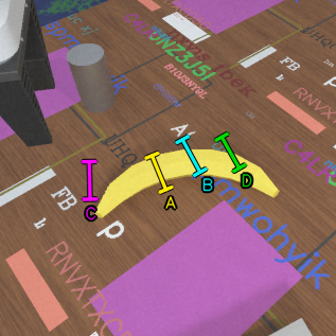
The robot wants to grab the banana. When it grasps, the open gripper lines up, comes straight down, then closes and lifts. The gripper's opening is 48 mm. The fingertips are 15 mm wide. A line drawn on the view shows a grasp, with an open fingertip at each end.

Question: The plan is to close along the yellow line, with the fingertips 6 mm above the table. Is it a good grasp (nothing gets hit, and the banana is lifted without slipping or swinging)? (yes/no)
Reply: yes
